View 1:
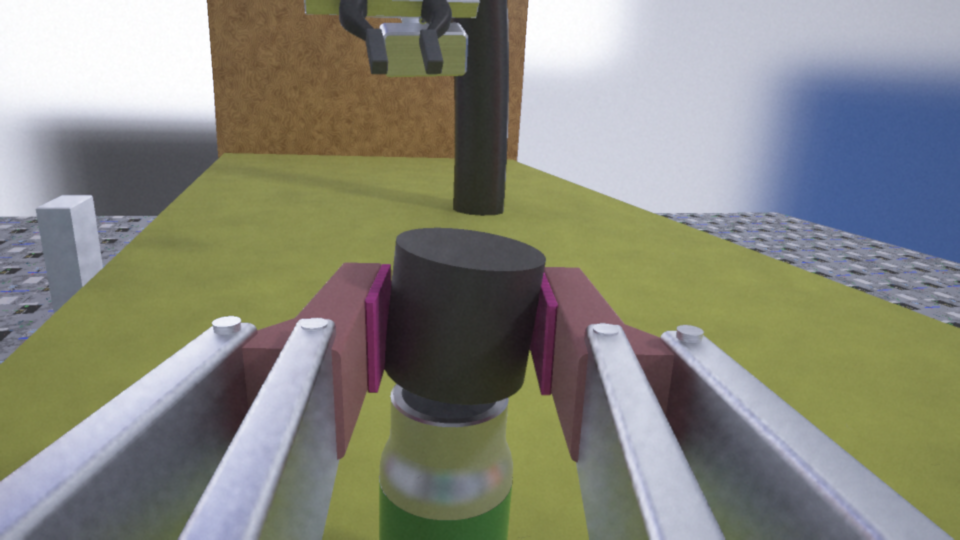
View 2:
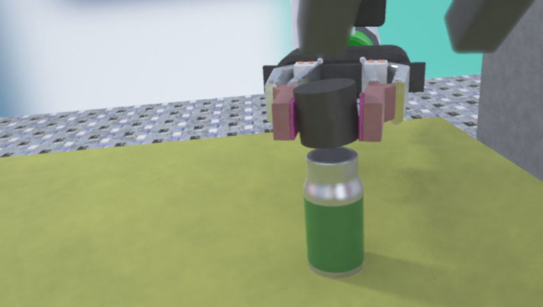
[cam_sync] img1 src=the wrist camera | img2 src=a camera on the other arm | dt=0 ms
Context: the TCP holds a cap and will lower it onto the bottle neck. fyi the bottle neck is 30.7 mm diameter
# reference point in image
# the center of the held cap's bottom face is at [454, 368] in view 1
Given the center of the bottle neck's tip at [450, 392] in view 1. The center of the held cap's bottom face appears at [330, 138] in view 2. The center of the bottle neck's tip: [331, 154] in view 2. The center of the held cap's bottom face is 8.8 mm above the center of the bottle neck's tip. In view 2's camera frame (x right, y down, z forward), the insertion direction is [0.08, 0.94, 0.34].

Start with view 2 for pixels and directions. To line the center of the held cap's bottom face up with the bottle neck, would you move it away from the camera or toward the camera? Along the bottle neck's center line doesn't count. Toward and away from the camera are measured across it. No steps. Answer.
Toward
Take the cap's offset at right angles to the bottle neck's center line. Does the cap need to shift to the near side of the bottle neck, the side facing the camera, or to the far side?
near
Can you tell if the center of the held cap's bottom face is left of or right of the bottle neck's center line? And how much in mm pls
Left, 0.4 mm
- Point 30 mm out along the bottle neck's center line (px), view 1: [455, 283]
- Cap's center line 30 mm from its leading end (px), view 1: [470, 253]
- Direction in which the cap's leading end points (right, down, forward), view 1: [-0.14, 0.95, 0.29]
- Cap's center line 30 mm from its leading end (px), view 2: [323, 88]
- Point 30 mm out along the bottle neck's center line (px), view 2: [329, 104]
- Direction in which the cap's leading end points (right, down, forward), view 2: [0.16, 0.93, 0.33]
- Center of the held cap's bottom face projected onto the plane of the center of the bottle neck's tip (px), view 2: [330, 152]
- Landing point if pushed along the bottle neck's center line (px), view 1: [452, 399]
